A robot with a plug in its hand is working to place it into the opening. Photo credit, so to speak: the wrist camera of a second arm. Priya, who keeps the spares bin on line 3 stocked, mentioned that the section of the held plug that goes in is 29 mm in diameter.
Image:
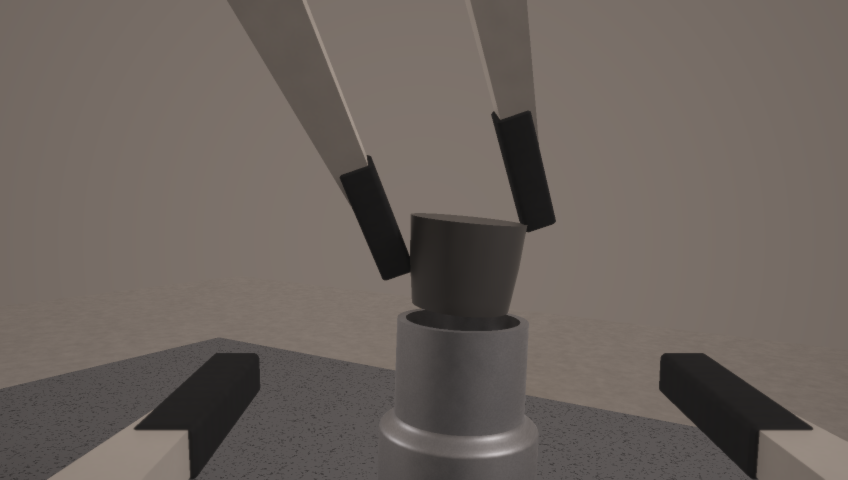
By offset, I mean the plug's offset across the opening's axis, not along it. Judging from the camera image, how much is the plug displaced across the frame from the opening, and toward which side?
0.9 mm toward the left
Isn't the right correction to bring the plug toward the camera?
Yes
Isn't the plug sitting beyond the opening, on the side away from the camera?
Yes
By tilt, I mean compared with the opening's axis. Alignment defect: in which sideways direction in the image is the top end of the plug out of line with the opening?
Right
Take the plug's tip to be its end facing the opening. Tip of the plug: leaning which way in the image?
Left
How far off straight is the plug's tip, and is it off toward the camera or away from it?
2°, away from the camera
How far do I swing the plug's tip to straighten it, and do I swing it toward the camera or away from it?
2°, toward the camera
